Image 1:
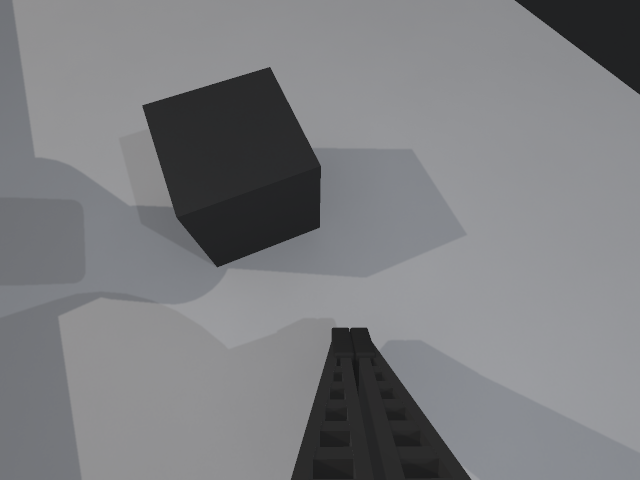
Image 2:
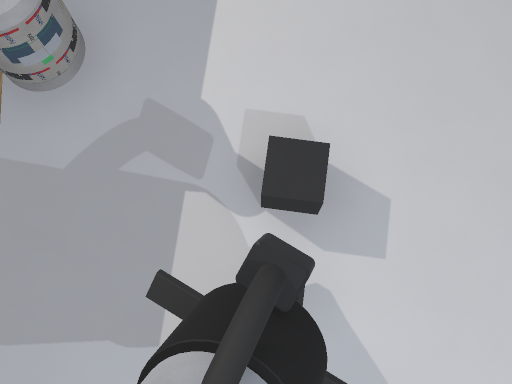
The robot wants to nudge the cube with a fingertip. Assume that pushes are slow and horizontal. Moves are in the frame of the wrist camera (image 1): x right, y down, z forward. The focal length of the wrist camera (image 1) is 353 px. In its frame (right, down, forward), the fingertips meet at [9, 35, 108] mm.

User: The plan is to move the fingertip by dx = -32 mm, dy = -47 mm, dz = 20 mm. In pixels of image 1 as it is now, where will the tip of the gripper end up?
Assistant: [255, 206]

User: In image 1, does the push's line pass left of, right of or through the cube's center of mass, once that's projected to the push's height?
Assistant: Through it

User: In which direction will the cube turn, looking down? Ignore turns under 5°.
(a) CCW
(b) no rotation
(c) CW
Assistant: b

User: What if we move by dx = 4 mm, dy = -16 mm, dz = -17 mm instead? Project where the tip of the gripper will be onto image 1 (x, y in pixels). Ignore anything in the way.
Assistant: [368, 312]

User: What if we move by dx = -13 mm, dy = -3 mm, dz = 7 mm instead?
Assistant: [307, 339]
